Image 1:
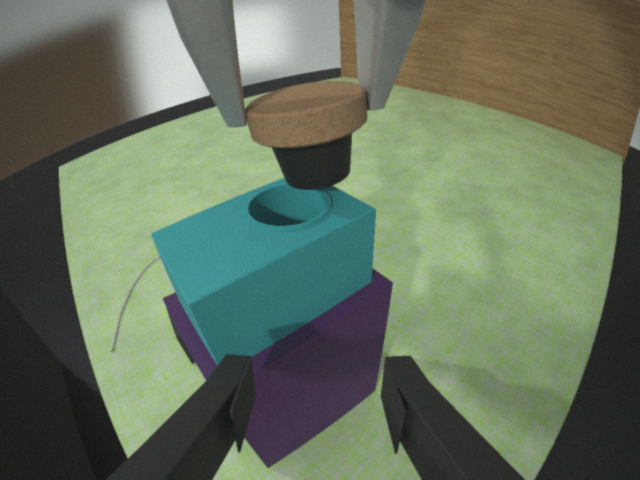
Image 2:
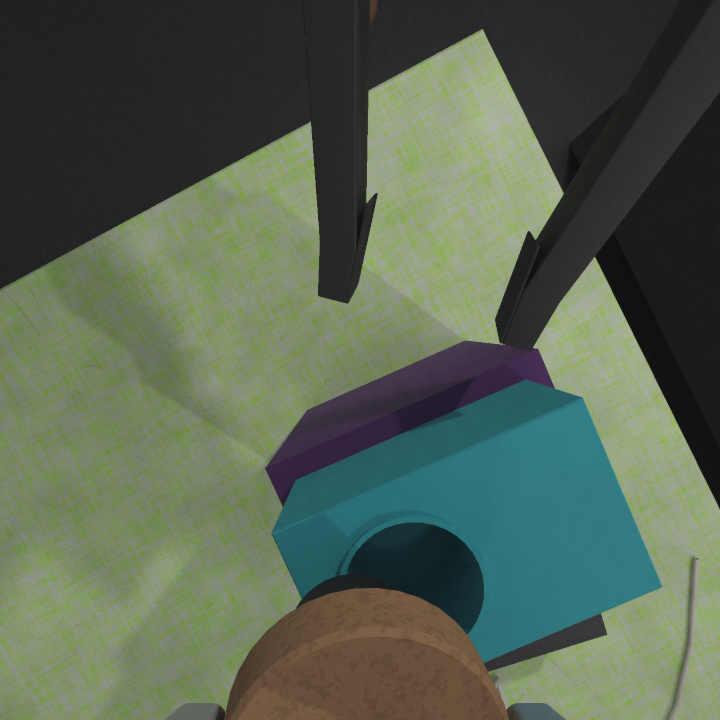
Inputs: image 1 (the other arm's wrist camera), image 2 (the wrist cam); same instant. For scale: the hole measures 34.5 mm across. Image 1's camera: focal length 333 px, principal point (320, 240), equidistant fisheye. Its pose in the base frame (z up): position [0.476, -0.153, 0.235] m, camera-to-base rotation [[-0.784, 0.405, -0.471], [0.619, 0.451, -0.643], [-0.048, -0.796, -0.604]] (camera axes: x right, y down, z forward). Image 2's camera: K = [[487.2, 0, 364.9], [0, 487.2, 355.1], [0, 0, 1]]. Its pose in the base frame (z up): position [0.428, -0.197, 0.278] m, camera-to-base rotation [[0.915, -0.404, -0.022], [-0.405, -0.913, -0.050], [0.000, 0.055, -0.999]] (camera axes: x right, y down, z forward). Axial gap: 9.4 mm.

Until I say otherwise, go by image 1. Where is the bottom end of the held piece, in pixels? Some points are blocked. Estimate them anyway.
(317, 173)

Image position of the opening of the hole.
(287, 203)

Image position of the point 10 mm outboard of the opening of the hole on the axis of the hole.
(285, 182)

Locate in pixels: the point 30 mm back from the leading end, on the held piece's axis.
(305, 107)

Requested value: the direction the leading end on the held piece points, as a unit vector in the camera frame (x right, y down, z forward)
[0.15, 0.77, 0.62]

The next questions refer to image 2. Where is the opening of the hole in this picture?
(413, 591)

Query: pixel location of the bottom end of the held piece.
(351, 635)

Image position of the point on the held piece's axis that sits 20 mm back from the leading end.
(359, 702)

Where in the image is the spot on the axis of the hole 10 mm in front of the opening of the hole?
(418, 615)

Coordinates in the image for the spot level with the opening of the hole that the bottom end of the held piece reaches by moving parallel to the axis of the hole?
(352, 611)

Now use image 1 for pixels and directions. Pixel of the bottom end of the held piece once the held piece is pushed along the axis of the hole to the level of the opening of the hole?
(318, 191)

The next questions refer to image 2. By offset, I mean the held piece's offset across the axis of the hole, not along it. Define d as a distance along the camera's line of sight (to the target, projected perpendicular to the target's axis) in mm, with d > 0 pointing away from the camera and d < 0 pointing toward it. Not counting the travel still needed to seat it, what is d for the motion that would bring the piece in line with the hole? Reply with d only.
-4.0

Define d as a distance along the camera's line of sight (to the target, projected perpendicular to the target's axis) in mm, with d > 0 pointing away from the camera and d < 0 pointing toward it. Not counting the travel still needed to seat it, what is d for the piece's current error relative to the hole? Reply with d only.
4.0

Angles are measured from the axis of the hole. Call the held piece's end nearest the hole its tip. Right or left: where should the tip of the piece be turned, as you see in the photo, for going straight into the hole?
right

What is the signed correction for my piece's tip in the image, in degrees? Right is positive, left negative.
6°

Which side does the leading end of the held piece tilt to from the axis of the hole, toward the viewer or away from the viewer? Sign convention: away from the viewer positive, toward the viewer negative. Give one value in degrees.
-1
